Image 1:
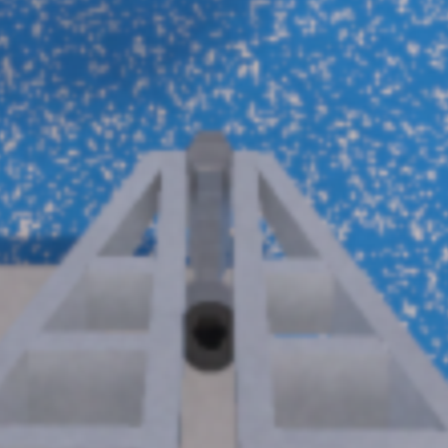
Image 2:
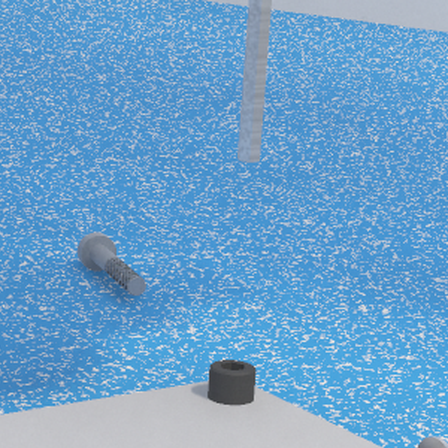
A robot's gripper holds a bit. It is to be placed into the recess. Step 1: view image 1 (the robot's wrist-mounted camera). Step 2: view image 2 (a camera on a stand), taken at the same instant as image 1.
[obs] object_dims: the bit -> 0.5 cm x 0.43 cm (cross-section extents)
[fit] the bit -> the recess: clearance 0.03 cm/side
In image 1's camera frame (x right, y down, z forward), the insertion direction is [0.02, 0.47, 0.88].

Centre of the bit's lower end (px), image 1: (209, 267)
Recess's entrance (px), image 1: (209, 332)
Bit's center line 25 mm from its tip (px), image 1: (209, 218)
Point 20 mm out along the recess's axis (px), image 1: (209, 305)
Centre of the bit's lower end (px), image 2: (248, 160)
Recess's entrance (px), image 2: (232, 366)
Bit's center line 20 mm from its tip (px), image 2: (255, 64)
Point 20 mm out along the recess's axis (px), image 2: (239, 275)
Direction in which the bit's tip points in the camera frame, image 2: [-0.10, 0.95, 0.29]
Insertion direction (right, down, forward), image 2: [-0.10, 0.95, 0.29]
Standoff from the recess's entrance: 44.7 mm
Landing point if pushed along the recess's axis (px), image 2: (233, 366)
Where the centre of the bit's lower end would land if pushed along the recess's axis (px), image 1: (209, 334)

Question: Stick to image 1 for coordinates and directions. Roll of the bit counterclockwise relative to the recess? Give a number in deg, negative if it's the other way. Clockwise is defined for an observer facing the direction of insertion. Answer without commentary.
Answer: 0

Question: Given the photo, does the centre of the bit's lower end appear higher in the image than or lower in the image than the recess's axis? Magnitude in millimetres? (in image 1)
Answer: 0.3 mm lower

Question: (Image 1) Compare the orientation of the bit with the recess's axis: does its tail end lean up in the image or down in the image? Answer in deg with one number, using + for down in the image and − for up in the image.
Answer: 0

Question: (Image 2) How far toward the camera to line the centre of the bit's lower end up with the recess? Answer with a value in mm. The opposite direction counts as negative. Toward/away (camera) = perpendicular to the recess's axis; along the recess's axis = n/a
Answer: -0.2
